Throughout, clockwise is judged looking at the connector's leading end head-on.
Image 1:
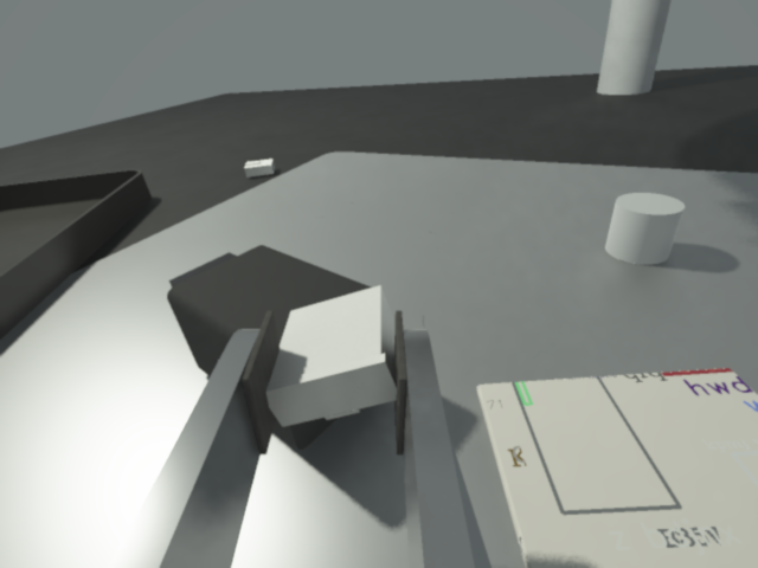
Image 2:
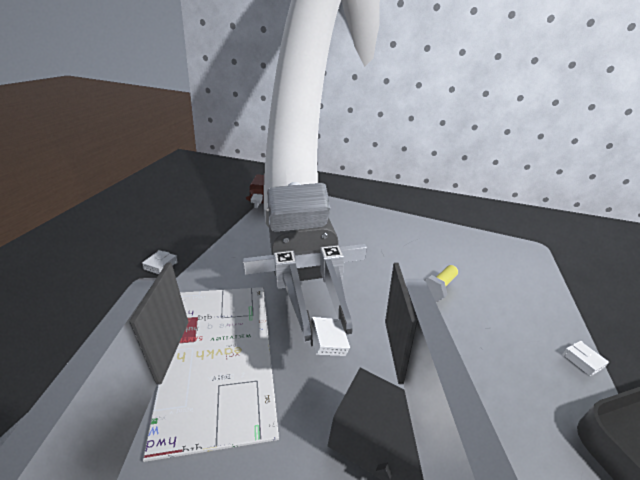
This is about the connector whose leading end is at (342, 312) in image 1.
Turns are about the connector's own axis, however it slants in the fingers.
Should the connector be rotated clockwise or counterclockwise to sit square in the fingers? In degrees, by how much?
19° counterclockwise
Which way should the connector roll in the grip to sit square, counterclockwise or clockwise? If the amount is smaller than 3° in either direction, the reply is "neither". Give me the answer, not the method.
counterclockwise
